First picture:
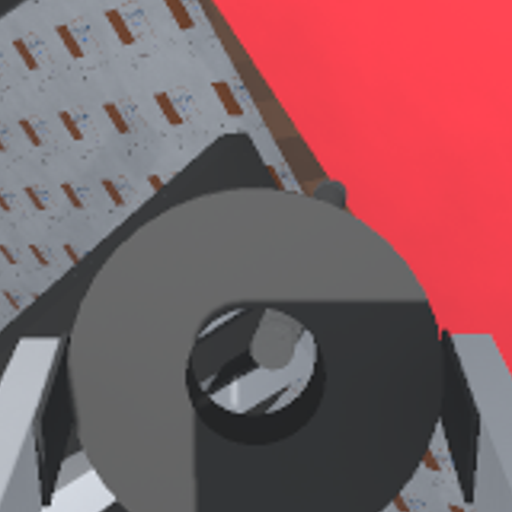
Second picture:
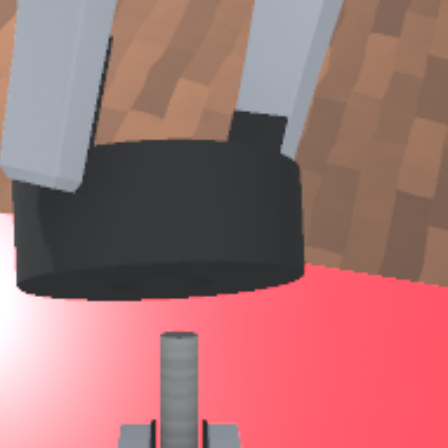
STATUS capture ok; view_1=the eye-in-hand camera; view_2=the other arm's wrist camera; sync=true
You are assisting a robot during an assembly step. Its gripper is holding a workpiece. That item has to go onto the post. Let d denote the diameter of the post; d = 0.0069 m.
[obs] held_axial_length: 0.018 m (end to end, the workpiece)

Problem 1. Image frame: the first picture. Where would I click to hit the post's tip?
[272, 349]
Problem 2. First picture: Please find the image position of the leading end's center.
[253, 353]
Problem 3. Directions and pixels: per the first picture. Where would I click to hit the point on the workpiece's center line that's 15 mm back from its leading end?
[255, 372]
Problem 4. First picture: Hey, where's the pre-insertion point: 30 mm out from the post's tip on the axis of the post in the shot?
[241, 429]
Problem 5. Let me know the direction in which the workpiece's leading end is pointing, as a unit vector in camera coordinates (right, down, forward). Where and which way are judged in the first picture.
[-0.01, -0.08, 1.00]
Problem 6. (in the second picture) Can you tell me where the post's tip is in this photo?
[179, 334]
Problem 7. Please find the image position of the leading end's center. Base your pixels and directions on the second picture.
[161, 284]
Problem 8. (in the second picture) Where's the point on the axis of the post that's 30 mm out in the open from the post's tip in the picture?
[179, 160]
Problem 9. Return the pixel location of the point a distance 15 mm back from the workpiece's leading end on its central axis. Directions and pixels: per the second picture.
[157, 199]
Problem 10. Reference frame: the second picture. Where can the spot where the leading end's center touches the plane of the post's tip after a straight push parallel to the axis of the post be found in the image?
[161, 334]
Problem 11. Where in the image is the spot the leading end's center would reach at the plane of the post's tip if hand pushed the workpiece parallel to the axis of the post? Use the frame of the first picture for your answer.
[261, 333]
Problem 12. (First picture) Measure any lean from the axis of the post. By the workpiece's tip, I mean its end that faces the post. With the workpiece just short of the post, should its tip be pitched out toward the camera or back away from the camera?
Out toward the camera
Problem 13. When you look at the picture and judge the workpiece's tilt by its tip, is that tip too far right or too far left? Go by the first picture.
The tip is too far left.
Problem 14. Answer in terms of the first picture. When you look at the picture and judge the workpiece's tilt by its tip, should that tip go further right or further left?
The tip should go further right.
